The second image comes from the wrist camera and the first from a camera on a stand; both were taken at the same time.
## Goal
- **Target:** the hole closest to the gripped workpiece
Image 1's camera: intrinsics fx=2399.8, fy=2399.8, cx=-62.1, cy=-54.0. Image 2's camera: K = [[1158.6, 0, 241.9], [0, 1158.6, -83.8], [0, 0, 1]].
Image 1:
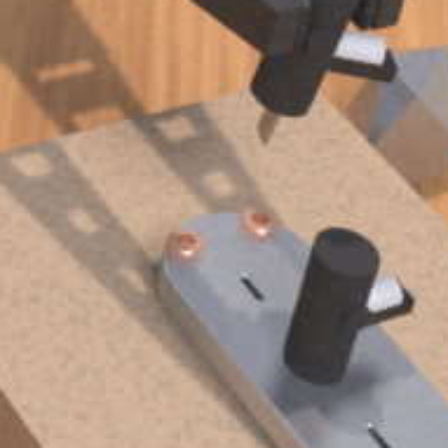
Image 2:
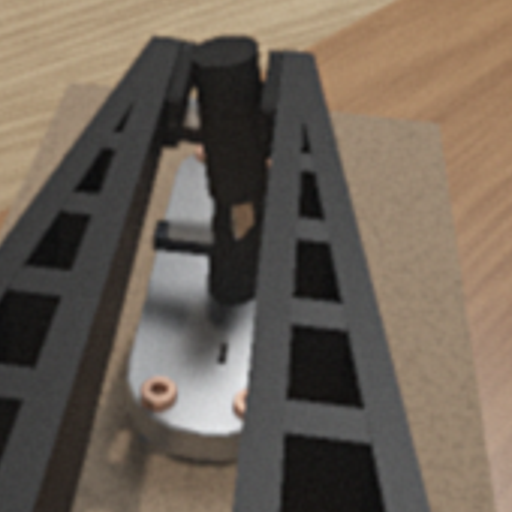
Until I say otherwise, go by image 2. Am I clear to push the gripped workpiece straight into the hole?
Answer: Not yet. Swing the gripped workpiece's back end 9.8 degrees right, pivoting on its bottom. Twist it 23.5 degrees counterclockwise, as seen from its back end. Shift the gripped workpiece 1.3 mm left and 4.5 mm to the far side. Then slide it straight in.
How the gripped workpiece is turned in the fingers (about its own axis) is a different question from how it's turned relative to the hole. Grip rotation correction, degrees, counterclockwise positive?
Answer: +23.5°
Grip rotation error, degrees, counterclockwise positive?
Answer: -23.5°
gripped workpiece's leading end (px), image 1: (262, 136)
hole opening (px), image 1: (252, 288)
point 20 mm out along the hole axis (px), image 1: (281, 182)
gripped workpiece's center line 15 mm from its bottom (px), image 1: (300, 48)
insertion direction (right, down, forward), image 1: [-0.13, 0.81, 0.58]
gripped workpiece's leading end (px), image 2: (244, 229)
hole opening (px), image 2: (223, 352)
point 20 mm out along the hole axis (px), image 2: (233, 240)
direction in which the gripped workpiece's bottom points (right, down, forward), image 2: [0.09, 0.94, 0.33]
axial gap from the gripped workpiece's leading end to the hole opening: 25.2 mm
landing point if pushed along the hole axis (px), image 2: (230, 375)
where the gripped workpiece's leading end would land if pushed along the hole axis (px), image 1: (226, 270)
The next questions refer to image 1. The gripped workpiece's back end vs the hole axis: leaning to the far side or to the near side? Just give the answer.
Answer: far side
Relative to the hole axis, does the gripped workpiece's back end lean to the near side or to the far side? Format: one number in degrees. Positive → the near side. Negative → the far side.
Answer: -6.5
